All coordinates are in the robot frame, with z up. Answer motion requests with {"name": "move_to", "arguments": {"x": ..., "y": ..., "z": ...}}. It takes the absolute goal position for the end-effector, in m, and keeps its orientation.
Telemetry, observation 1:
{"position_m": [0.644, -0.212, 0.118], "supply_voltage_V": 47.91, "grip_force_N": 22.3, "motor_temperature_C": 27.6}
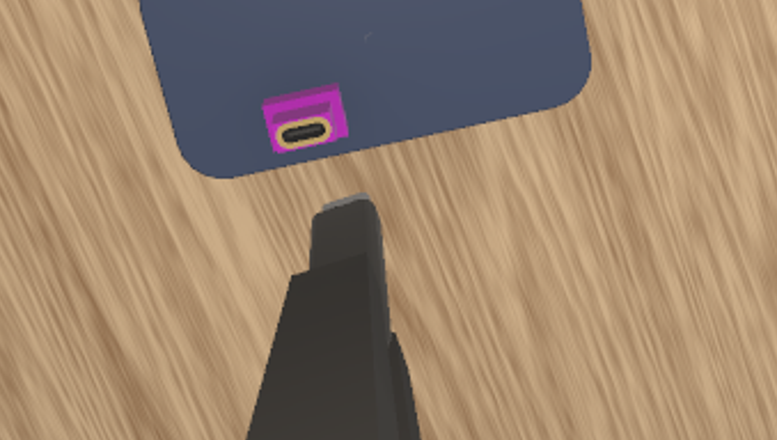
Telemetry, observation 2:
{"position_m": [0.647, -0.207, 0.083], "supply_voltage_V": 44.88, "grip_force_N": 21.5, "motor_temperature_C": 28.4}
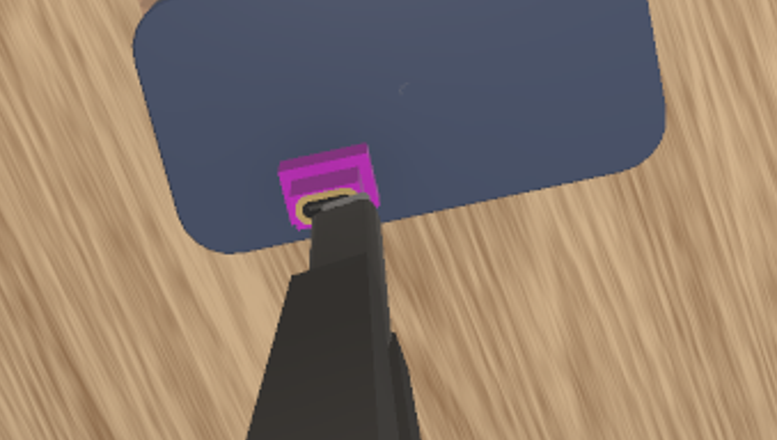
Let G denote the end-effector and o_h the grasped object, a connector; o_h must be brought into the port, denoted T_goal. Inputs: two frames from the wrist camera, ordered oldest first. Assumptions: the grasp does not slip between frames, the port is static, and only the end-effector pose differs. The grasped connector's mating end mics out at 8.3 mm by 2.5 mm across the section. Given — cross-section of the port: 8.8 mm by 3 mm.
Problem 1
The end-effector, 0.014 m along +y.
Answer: {"name": "move_to", "arguments": {"x": 0.647, "y": -0.193, "z": 0.083}}
